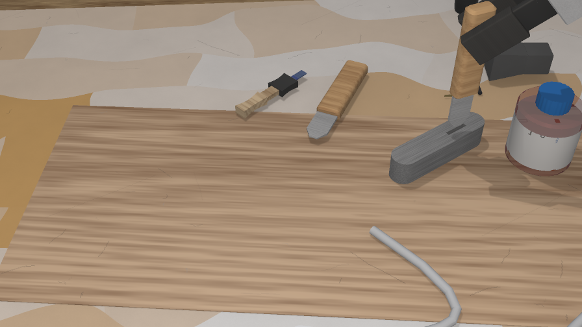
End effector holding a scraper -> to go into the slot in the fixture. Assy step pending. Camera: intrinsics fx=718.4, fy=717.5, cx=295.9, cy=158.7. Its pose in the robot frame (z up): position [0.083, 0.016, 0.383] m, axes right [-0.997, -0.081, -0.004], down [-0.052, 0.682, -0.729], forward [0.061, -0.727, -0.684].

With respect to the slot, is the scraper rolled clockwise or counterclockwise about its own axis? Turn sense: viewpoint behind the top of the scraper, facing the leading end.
Clockwise
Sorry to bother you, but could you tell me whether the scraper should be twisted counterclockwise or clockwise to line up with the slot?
Counterclockwise
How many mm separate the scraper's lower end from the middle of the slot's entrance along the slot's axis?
6.0 mm
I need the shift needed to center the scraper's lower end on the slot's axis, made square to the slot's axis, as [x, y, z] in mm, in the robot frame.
[-0.6, -3.2, 0.0]
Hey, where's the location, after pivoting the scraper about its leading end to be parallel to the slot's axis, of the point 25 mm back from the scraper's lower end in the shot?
[461, 100]
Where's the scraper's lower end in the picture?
[456, 125]
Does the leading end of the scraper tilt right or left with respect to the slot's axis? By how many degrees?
0°
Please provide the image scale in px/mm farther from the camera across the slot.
0.8
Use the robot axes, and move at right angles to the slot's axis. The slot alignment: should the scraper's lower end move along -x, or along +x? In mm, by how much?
0.6 mm -x
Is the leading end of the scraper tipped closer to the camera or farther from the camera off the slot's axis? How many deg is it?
0°
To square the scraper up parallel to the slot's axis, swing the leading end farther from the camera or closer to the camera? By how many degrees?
0°
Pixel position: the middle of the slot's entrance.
[456, 129]
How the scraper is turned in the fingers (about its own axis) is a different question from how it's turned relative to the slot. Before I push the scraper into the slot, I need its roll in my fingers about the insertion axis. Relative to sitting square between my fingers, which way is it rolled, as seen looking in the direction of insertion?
Counterclockwise
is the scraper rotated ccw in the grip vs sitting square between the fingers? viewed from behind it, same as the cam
yes
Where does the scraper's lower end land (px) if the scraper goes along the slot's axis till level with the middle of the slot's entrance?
[455, 131]
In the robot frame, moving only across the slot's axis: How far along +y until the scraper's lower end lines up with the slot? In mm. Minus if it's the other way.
-3.2
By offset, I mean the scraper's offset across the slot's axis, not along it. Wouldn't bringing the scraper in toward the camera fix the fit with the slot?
No
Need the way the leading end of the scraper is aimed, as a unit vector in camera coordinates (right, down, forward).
[0.00, 0.73, 0.68]
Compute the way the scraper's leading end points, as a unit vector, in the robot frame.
[0.01, 0.00, -1.00]
